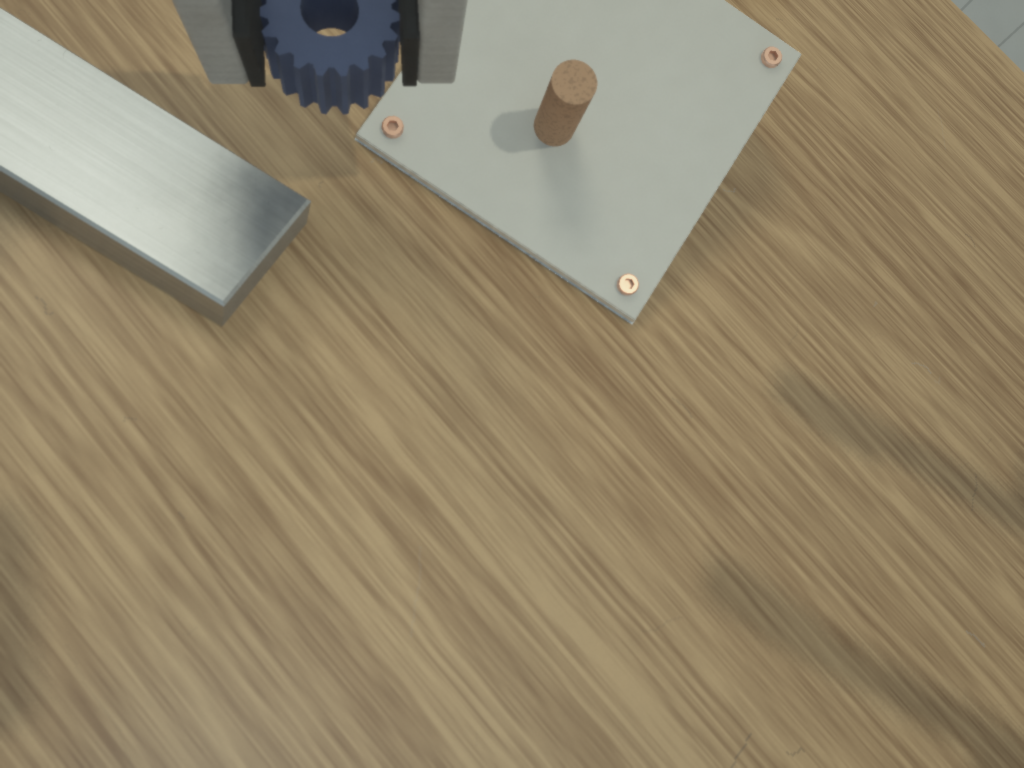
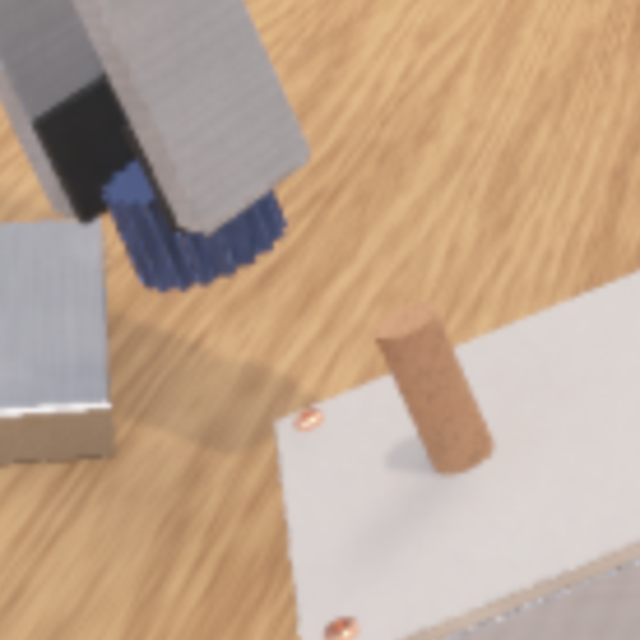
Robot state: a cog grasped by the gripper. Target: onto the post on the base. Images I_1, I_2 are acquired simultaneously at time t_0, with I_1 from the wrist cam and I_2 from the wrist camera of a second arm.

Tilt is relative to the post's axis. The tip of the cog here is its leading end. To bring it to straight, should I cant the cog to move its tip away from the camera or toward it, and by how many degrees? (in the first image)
Tip away from the camera, 2°

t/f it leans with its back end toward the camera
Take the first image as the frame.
false

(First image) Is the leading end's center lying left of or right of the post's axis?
Left

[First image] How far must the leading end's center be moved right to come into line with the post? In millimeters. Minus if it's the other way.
44.5

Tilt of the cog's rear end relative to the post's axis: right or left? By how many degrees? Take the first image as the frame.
Right, 1°

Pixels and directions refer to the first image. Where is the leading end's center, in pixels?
(332, 53)

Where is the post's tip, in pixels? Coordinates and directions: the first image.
(574, 81)

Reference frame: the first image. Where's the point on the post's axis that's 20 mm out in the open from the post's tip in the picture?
(598, 29)

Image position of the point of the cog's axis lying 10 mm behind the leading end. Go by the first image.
(330, 23)

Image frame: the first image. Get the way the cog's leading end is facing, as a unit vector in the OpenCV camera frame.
[-0.16, 0.13, 0.98]

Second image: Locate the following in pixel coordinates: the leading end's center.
(213, 251)

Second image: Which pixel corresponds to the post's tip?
(403, 320)

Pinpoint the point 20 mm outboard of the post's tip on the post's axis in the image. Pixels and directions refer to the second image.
(346, 190)

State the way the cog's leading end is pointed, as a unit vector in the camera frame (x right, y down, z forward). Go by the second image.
[0.34, 0.87, 0.35]

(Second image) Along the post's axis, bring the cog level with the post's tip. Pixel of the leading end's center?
(226, 279)

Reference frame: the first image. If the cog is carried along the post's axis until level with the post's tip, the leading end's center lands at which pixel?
(334, 65)

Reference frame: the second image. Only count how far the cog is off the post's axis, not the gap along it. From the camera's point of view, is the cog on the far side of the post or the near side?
The far side

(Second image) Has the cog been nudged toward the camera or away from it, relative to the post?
Away from it
